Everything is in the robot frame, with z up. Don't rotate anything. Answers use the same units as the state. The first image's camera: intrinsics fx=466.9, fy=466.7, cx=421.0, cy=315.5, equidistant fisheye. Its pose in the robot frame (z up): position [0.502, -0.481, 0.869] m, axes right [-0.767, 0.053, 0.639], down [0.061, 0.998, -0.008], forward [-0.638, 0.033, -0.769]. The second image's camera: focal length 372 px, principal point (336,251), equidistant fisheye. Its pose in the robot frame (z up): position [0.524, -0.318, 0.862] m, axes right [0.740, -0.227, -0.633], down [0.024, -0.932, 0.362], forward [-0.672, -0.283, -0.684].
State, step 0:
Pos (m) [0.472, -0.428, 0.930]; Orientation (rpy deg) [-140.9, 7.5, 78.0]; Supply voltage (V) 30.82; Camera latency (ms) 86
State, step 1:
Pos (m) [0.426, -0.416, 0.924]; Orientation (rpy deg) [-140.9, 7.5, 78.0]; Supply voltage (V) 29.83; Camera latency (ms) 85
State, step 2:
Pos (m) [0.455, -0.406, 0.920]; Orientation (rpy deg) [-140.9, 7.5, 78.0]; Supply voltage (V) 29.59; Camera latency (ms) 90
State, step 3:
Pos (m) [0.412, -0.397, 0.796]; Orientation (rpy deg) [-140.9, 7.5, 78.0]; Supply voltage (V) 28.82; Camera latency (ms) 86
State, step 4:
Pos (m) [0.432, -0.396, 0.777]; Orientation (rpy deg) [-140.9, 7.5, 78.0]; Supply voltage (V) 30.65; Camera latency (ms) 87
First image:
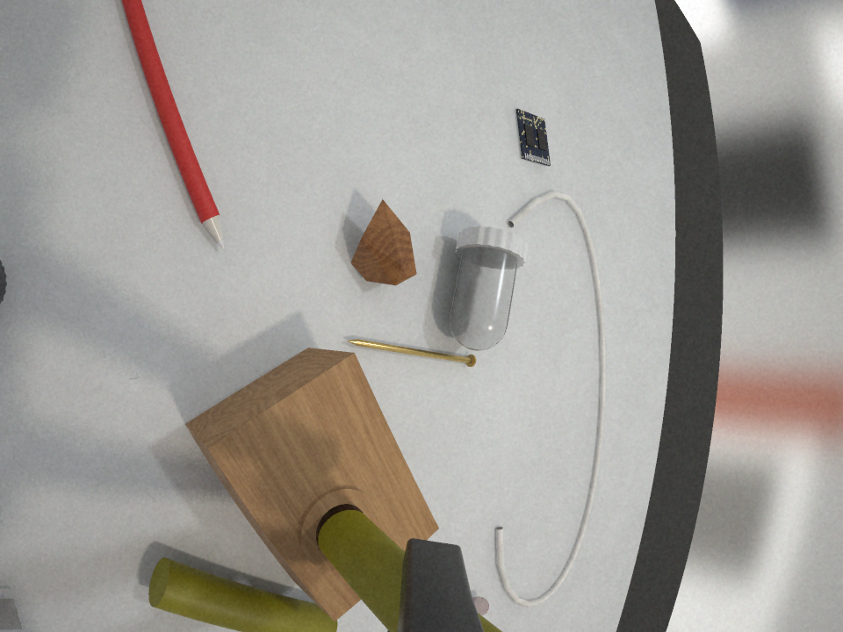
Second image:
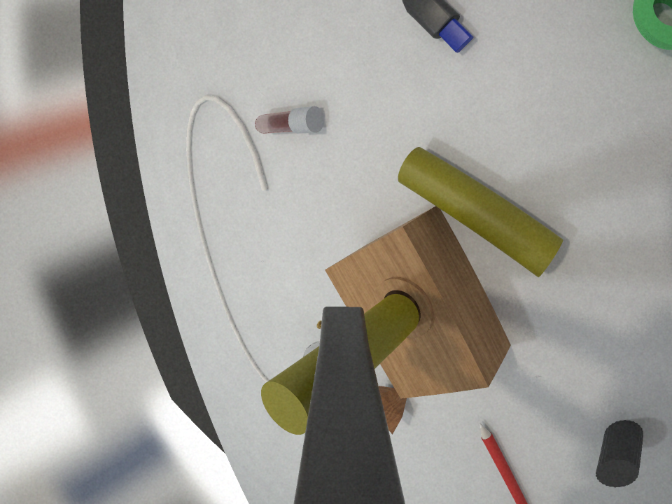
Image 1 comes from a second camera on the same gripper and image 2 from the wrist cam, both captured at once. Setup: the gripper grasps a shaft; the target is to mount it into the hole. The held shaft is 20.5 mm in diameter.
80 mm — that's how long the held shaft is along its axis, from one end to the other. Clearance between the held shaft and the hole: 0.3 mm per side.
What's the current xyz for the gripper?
[0.432, -0.396, 0.777]

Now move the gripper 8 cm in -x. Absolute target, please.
[0.352, -0.396, 0.777]

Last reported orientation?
[-140.9, 7.5, 78.0]

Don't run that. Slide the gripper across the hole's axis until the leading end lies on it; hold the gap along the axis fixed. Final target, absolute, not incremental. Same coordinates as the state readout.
[0.431, -0.396, 0.777]
